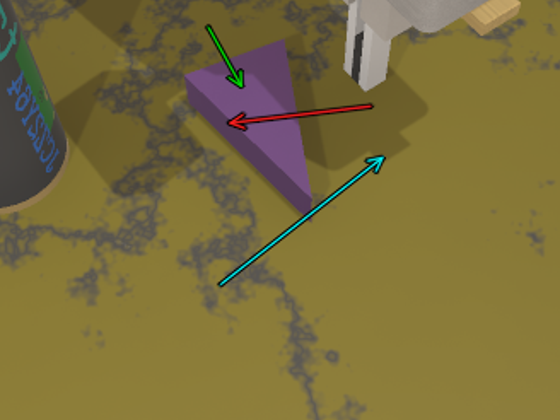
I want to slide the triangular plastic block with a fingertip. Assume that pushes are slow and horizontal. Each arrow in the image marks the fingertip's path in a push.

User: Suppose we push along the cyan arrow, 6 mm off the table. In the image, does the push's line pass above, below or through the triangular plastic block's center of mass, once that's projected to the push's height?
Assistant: Below it

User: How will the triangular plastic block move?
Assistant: It slides, and turns counterclockwise by about 45° (seen from above).
